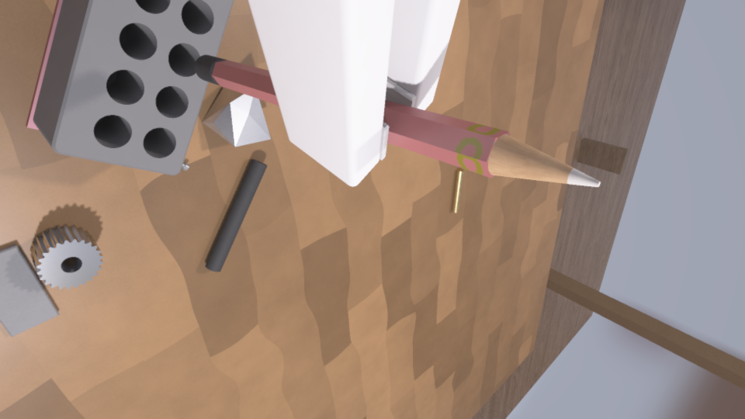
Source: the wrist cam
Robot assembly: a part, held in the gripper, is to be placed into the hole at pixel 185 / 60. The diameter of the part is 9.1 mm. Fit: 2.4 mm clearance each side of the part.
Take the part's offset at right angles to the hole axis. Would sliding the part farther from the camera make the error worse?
No
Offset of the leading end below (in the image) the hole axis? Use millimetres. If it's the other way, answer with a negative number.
-0.1
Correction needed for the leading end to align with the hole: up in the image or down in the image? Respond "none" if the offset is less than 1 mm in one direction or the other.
none
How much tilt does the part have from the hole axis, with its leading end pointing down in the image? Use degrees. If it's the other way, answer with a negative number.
+2
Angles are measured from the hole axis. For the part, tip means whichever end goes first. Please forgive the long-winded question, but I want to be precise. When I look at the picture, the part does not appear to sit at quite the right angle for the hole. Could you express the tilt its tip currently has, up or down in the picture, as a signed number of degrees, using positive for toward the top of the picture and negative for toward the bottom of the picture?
-2°
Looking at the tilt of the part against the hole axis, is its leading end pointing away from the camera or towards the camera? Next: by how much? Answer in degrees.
towards, 1°
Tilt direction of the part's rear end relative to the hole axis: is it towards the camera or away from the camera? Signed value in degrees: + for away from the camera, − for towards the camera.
+1
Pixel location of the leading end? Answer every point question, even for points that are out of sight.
(205, 67)
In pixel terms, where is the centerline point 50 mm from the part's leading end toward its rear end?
(283, 90)
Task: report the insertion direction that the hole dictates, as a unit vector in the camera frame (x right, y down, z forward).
[-0.67, -0.37, 0.64]
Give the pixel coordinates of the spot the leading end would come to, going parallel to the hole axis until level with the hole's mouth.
(167, 53)
